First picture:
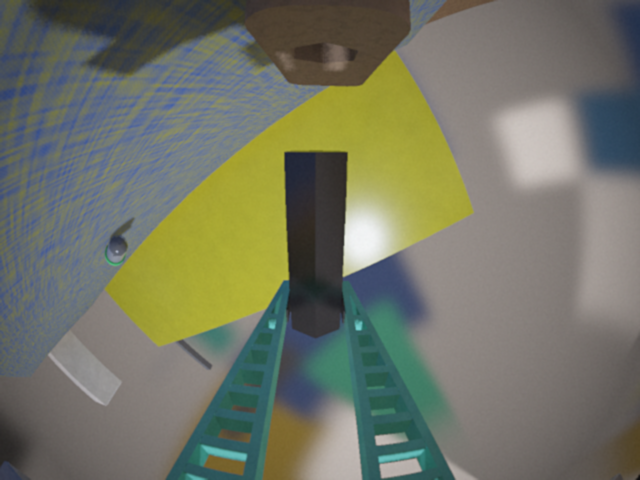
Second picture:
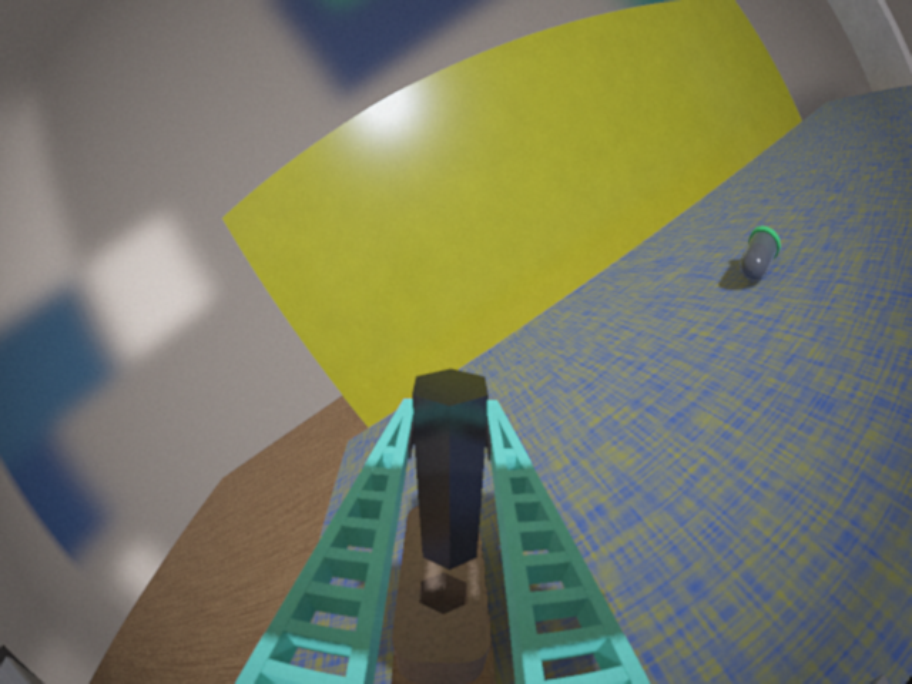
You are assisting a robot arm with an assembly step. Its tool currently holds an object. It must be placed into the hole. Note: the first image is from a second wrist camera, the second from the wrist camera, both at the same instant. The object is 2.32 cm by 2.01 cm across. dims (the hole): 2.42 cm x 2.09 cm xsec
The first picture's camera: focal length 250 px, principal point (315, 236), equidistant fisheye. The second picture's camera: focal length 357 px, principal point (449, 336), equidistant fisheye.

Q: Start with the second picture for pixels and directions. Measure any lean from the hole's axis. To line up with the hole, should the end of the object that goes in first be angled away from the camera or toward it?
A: toward

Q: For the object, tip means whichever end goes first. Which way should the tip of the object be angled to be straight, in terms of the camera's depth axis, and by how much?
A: Toward the camera, 3°

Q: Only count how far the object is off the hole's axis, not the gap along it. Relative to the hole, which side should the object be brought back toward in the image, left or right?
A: Left

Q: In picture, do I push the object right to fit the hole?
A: No

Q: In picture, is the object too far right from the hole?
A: Yes
